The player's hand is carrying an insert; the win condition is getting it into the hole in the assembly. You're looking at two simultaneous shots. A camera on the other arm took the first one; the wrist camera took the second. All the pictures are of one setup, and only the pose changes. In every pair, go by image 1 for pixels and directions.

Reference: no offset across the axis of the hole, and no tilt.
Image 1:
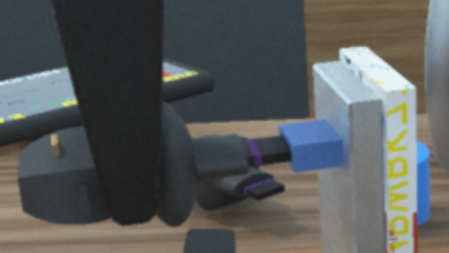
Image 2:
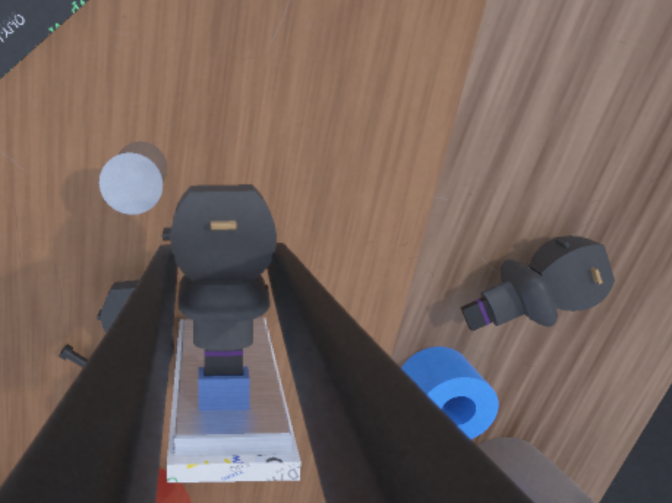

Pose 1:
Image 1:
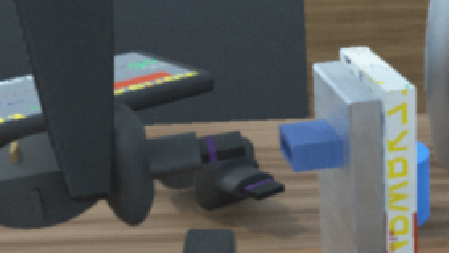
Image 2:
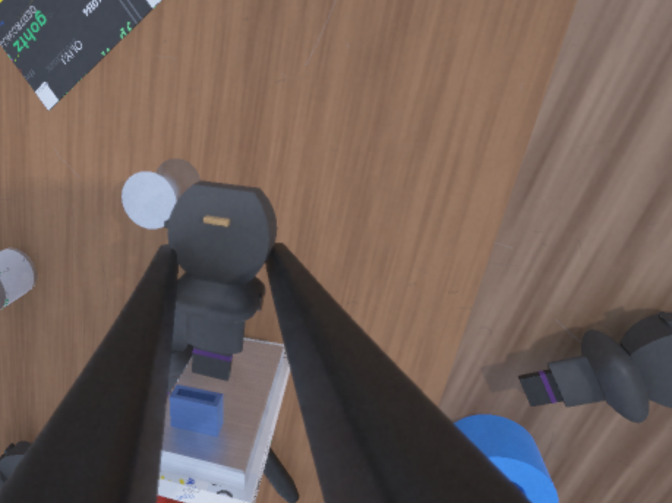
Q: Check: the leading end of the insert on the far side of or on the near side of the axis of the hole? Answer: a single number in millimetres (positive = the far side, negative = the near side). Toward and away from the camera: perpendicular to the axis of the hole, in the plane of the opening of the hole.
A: 4.4
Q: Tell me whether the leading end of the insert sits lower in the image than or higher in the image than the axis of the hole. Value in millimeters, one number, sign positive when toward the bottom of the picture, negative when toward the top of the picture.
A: -2.3
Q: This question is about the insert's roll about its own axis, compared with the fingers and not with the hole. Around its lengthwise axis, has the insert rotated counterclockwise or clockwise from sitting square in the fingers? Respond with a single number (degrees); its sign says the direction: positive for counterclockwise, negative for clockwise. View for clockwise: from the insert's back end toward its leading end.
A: -18
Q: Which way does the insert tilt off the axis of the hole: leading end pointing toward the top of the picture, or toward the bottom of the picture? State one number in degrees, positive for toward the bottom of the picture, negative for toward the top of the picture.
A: -3
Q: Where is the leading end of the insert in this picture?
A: (243, 142)

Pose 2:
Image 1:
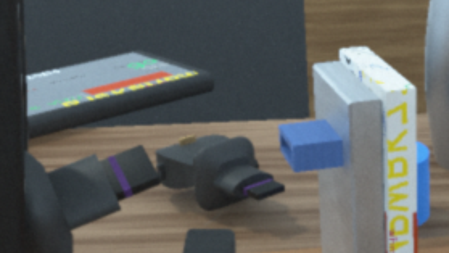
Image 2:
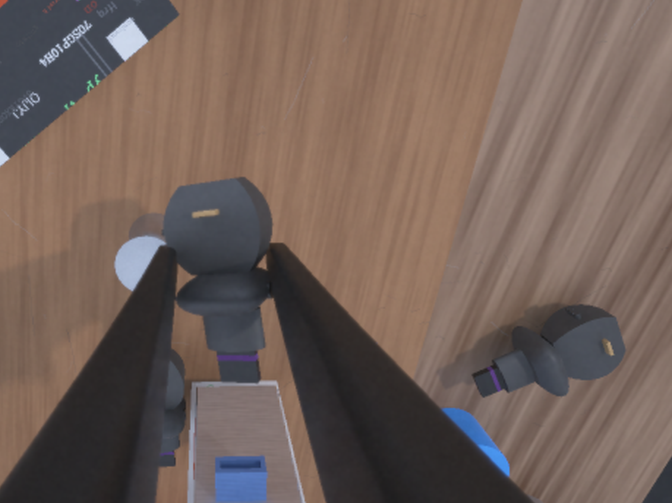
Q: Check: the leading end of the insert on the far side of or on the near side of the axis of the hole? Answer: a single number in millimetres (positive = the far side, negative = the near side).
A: -0.1
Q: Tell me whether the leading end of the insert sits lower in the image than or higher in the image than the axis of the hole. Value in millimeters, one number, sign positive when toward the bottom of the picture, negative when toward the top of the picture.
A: -0.2
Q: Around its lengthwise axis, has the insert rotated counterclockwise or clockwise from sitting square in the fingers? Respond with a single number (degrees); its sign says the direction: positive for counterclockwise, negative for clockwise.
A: -24
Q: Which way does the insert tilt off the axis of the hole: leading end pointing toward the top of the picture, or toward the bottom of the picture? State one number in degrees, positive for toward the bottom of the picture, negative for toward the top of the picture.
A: -15
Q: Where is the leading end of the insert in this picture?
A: (151, 163)

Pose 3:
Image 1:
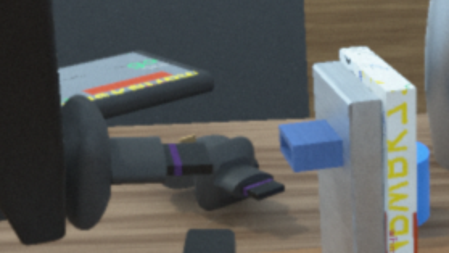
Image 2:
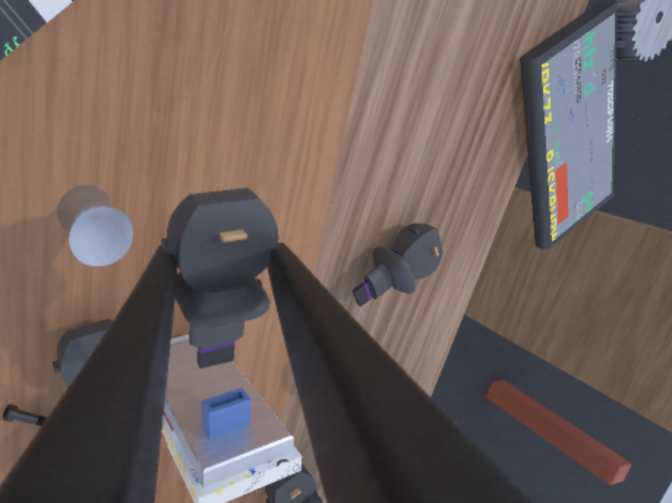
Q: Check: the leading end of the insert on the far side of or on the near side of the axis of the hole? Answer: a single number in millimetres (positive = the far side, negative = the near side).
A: -5.3
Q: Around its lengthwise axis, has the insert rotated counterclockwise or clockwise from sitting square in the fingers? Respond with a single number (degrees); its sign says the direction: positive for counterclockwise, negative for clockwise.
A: 19
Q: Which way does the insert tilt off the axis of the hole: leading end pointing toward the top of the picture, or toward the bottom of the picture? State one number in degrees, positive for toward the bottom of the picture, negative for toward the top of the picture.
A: 5
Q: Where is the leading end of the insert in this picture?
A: (208, 158)

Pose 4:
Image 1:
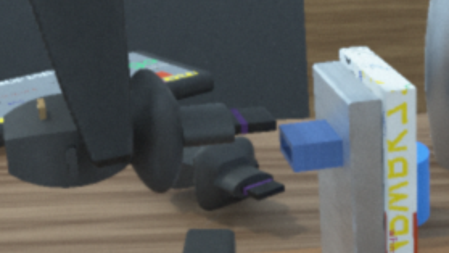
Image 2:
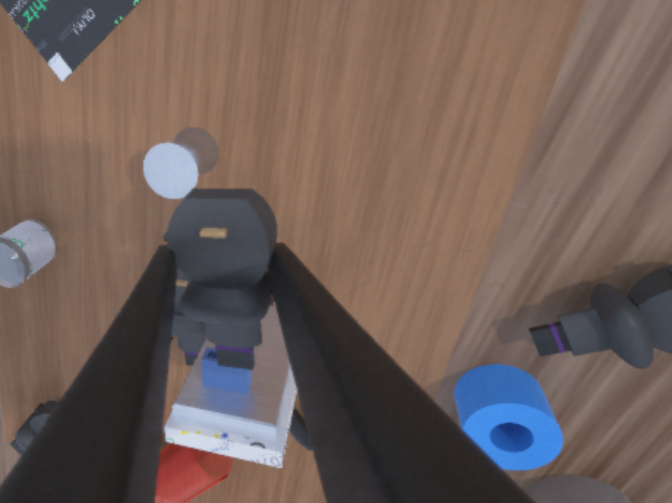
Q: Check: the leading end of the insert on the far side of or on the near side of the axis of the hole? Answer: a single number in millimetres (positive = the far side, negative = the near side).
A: 2.6
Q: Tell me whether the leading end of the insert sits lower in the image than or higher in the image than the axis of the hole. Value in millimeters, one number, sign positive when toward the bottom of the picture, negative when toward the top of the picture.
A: -6.8
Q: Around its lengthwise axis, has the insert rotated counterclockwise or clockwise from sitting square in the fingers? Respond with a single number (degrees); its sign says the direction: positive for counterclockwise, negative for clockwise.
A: -18
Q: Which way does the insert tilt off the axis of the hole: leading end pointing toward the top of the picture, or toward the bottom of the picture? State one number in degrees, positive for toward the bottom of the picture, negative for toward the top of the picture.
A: 1
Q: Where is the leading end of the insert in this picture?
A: (270, 118)
